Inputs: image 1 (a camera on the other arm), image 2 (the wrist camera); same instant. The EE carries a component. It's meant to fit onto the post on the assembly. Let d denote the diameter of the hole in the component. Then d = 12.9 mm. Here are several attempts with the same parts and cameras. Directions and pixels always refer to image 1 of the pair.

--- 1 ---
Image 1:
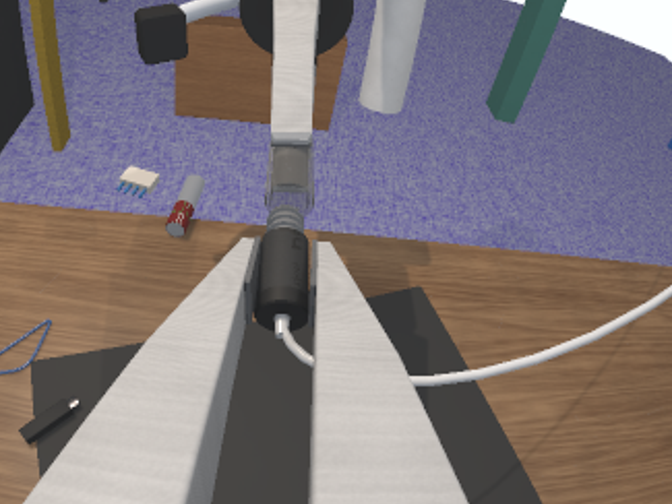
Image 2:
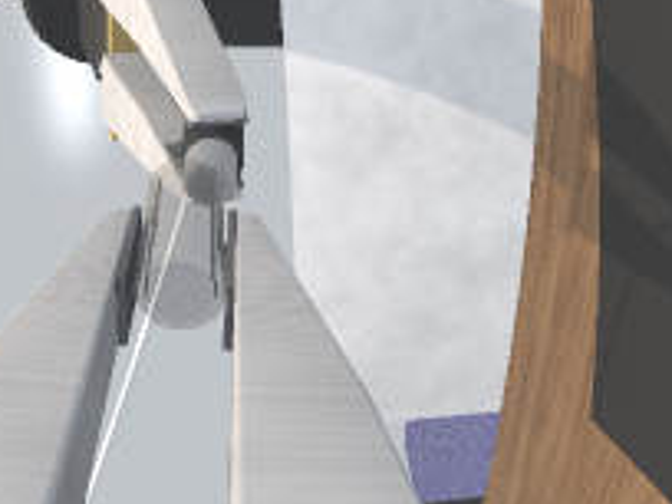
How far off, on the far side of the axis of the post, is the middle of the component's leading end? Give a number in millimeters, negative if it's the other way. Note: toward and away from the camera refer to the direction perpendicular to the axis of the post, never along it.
-5
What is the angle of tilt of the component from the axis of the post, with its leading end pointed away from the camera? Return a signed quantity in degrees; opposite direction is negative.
-2

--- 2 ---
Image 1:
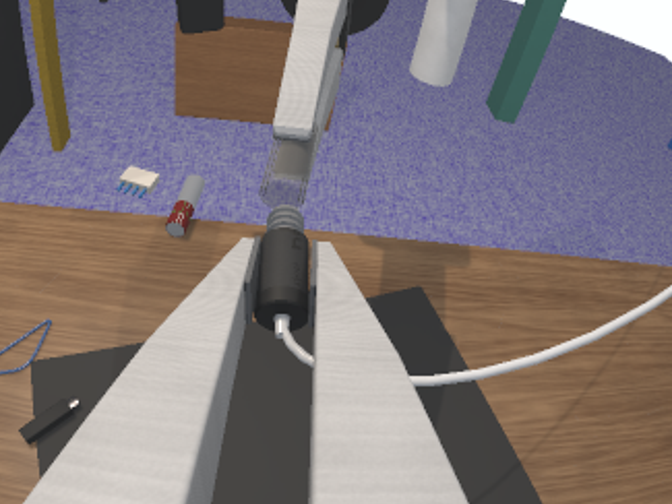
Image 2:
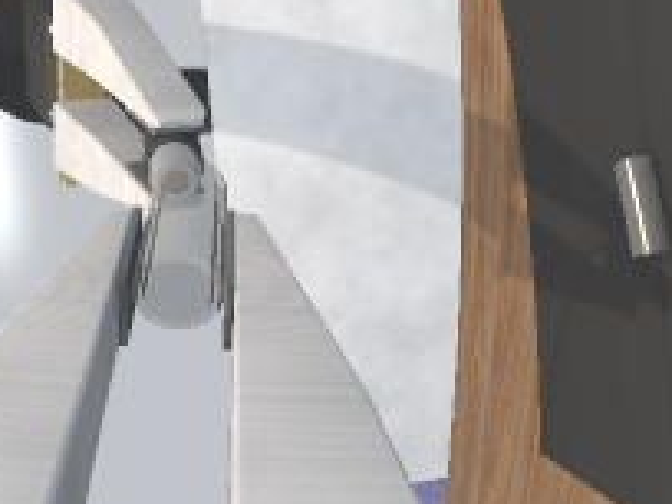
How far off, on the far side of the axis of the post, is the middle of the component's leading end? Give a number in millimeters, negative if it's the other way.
3
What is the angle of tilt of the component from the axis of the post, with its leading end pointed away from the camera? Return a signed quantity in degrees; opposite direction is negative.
6

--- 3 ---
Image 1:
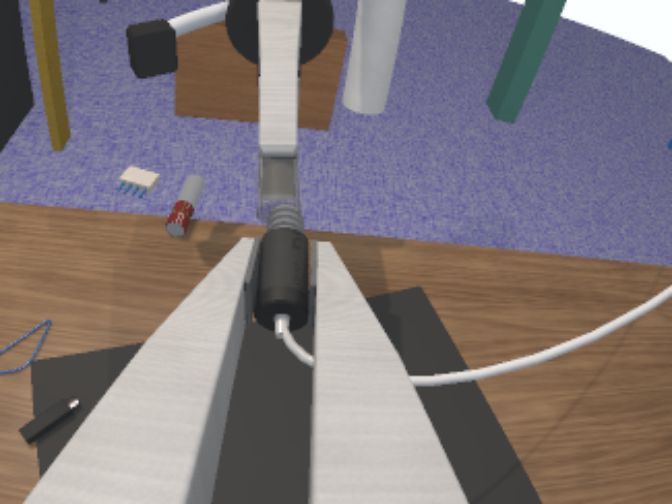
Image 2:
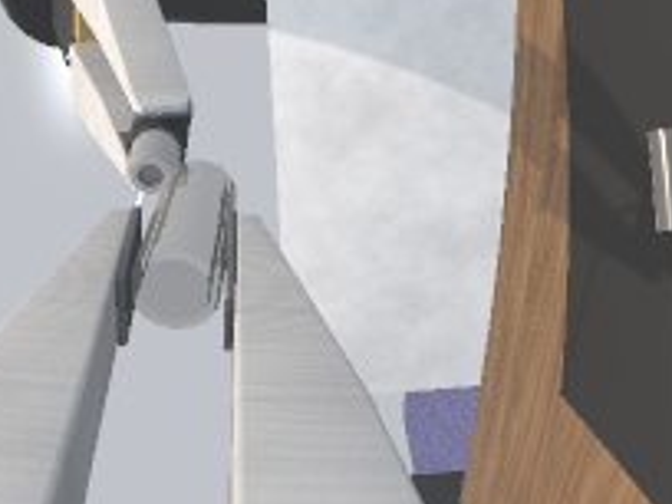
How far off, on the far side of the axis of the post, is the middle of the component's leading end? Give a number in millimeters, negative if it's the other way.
12
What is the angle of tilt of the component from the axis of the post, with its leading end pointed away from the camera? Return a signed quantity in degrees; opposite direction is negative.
4

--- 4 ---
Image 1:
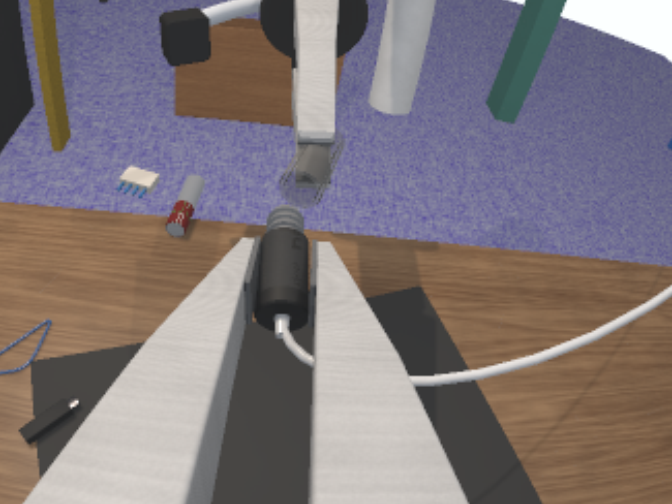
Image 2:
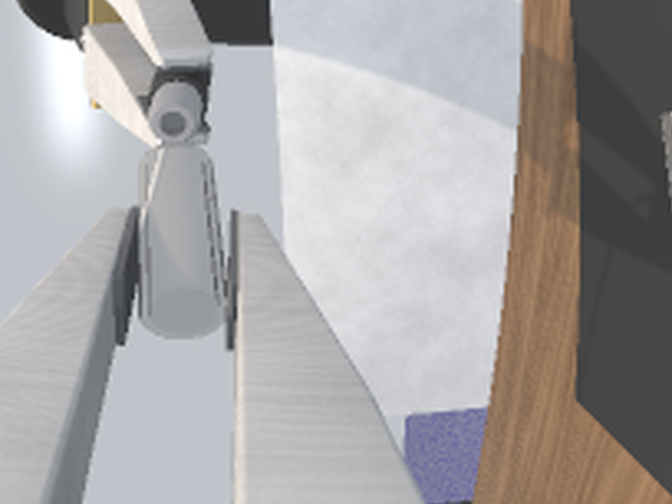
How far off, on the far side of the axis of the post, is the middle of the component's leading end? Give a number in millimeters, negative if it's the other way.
2
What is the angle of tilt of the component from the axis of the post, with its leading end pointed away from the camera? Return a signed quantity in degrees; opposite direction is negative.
-7

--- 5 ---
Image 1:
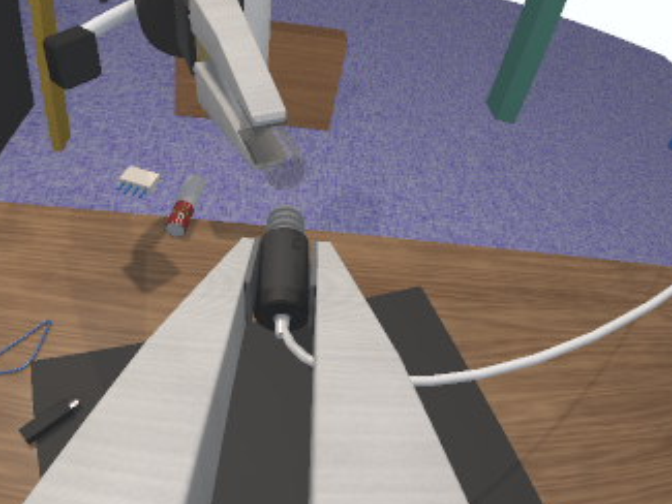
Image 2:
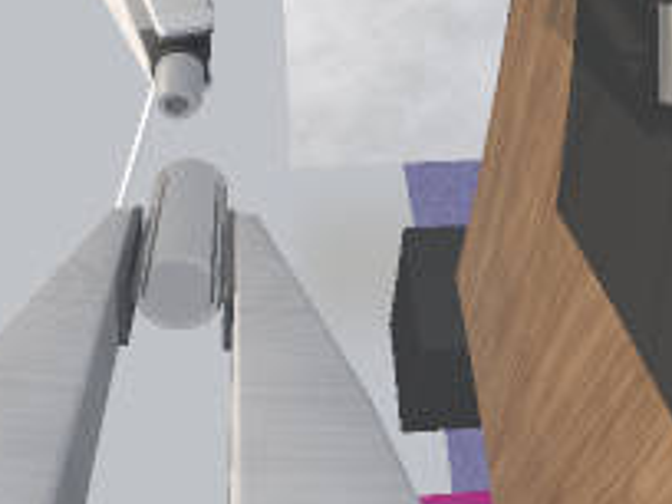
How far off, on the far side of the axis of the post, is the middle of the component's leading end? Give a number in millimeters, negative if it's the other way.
4
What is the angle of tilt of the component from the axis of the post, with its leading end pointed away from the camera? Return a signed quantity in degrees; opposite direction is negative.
1
